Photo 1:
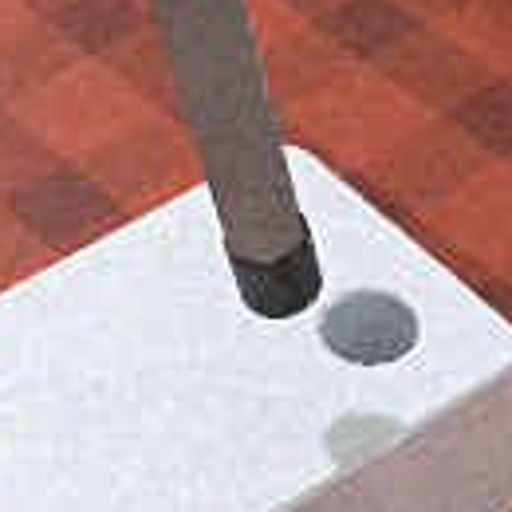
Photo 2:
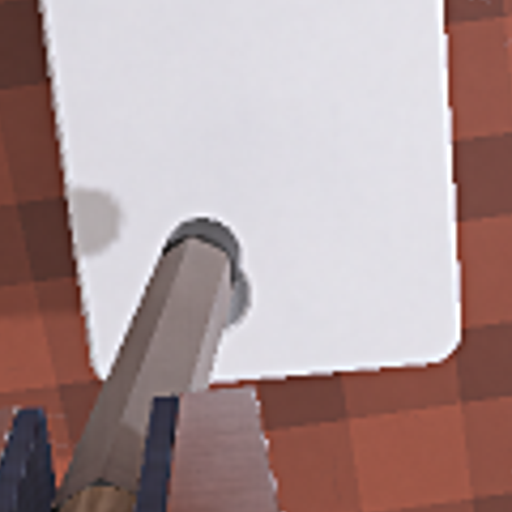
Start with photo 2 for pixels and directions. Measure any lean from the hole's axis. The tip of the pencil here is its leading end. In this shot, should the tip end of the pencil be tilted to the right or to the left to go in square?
It should be tilted to the left.

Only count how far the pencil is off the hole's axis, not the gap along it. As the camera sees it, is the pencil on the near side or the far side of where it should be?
the near side

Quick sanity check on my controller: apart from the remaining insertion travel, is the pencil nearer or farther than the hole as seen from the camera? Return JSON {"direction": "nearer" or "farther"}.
{"direction": "nearer"}

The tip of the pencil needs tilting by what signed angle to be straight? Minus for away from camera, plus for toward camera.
+9.9°

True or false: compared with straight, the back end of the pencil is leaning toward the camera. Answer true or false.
true

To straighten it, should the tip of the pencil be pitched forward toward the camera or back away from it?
The tip should be pitched forward toward the camera.
